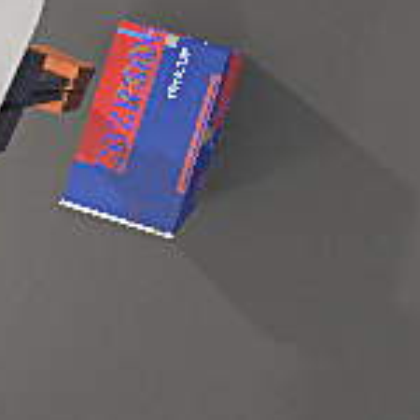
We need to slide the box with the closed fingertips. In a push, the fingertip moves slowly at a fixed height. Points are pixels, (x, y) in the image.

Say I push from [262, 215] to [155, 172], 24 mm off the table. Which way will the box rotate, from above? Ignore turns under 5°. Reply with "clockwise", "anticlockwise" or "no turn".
clockwise
